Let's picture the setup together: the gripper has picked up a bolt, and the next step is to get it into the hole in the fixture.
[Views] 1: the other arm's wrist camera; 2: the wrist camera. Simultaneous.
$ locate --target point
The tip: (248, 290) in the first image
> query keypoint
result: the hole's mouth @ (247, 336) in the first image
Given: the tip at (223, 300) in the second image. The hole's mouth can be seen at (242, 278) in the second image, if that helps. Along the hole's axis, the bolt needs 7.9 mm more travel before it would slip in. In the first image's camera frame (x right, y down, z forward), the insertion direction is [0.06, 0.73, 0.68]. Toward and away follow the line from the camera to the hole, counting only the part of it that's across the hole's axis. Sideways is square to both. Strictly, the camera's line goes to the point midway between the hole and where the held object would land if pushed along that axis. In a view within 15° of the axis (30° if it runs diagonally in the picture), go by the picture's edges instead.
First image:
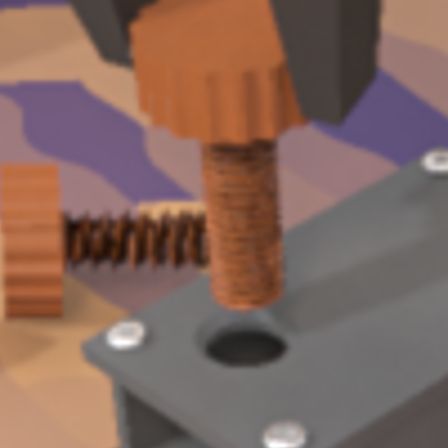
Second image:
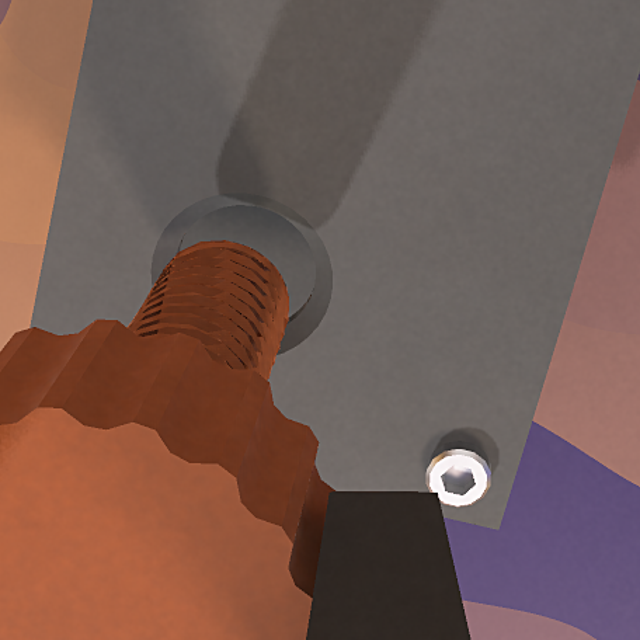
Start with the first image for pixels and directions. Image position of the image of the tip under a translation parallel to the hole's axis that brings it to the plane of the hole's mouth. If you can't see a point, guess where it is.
(251, 331)

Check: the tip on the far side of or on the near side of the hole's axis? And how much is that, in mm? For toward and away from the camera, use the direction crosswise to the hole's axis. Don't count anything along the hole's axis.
1.1 mm to the far side

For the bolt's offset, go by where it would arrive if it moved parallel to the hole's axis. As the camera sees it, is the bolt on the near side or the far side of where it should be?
the far side

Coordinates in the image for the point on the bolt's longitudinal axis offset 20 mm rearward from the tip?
(241, 180)

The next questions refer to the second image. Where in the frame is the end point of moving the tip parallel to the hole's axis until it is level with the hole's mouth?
(240, 265)

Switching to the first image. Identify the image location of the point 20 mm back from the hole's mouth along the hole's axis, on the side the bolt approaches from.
(239, 229)

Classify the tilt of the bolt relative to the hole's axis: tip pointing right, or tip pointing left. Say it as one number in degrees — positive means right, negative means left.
0

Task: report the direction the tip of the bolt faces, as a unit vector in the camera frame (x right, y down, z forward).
[0.06, 0.73, 0.68]

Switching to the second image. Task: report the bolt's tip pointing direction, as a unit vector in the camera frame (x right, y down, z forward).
[-0.02, -0.28, 0.96]

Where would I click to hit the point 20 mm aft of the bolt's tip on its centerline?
(169, 414)

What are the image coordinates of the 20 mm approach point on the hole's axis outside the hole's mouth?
(195, 379)

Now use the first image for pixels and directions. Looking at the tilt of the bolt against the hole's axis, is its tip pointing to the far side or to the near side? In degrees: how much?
0°
